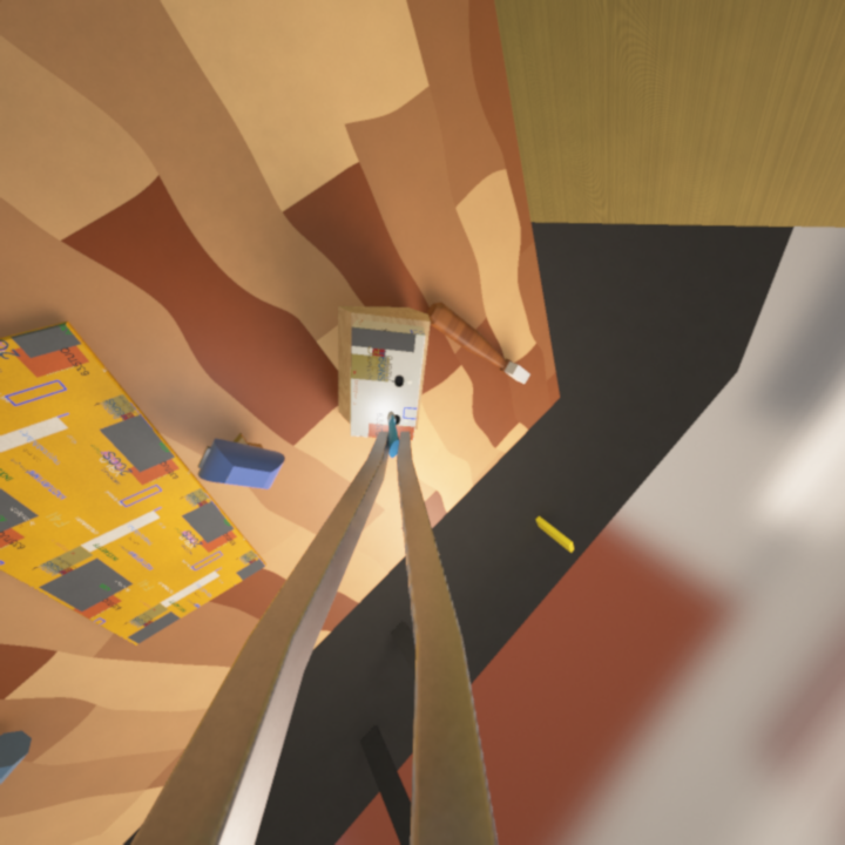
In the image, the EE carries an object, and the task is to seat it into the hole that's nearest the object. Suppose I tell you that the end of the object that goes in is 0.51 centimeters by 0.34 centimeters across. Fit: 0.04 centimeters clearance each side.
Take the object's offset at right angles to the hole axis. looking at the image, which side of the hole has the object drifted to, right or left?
left
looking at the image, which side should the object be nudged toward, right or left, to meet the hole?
right
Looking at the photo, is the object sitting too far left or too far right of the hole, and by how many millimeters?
Too far left, 2.9 mm
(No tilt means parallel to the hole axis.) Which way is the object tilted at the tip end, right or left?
Left
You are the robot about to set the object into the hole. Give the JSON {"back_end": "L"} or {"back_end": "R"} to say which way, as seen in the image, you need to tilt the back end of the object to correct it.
{"back_end": "L"}
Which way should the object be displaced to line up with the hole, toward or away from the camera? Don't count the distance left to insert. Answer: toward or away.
away
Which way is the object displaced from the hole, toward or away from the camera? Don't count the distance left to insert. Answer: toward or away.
toward
